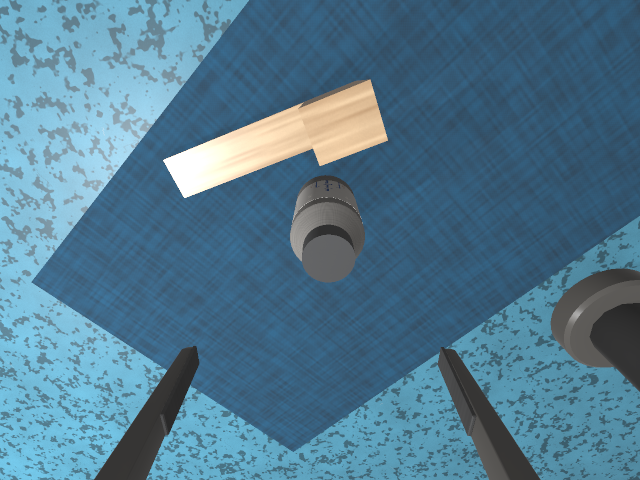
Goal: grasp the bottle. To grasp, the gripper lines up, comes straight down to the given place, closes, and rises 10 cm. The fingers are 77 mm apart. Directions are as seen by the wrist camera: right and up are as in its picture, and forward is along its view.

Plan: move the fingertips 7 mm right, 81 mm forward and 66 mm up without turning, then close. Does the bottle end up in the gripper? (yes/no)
no
